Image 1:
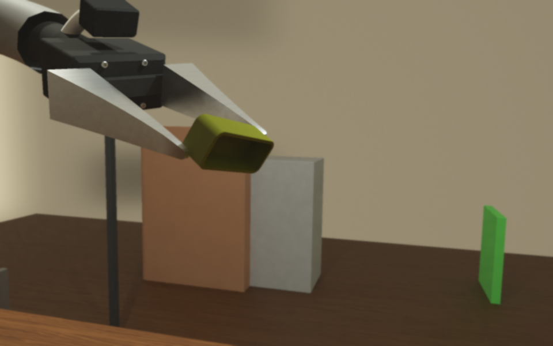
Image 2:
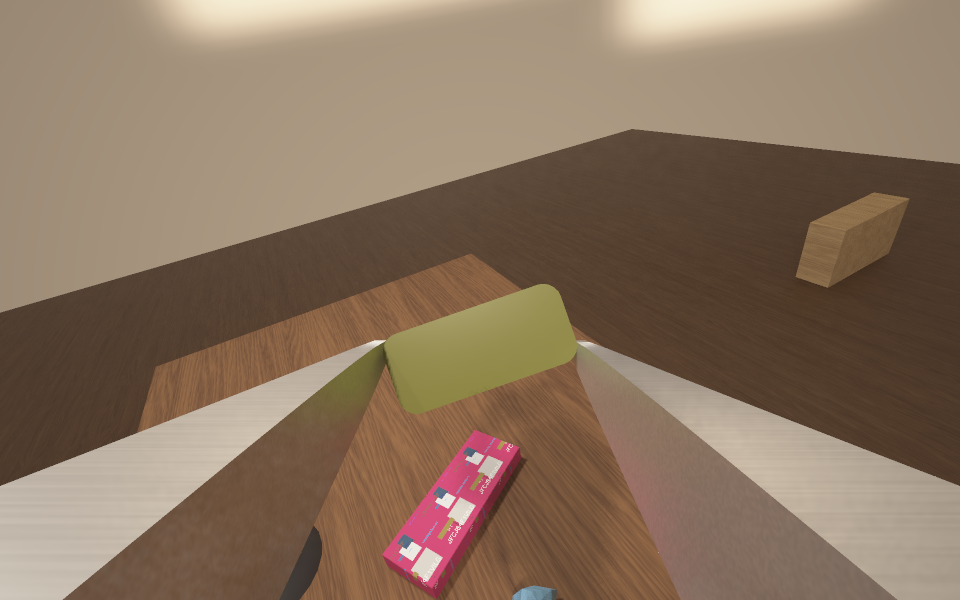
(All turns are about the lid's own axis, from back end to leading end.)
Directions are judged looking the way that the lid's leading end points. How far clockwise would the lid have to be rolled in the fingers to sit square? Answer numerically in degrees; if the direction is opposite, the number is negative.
19
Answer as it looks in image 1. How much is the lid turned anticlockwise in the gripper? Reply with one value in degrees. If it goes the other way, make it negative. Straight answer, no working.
-19
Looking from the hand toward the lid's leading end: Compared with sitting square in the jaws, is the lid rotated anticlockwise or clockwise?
Anticlockwise
